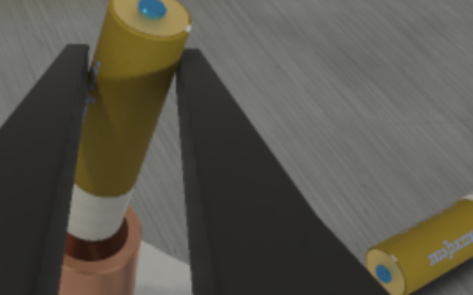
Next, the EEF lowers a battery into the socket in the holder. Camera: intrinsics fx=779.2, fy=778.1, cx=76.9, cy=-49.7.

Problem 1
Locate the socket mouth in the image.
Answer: (89, 227)
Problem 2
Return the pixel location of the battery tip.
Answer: (87, 211)
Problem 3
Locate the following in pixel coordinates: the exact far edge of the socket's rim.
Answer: (91, 196)
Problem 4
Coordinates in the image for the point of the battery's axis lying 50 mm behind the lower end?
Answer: (150, 11)
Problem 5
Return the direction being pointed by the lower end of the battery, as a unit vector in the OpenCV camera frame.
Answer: [-0.21, 0.83, 0.51]
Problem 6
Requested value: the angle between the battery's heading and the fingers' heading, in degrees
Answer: 75°
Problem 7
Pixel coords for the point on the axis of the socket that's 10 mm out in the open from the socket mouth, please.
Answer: (92, 193)
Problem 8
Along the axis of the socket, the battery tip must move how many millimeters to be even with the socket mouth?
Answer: 4 mm
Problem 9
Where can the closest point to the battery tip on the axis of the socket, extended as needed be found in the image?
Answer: (90, 213)
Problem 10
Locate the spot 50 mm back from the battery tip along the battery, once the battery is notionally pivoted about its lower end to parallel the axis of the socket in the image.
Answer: (103, 5)
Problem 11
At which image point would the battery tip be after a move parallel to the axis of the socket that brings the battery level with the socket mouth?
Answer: (85, 224)
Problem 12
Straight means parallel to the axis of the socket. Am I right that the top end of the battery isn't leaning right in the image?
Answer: No
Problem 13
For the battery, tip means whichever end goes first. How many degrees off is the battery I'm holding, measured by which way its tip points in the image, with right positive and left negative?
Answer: -9°
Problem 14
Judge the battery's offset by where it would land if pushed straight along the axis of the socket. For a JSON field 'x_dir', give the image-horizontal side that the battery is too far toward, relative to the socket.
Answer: left
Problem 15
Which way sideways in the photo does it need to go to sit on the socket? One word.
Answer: right
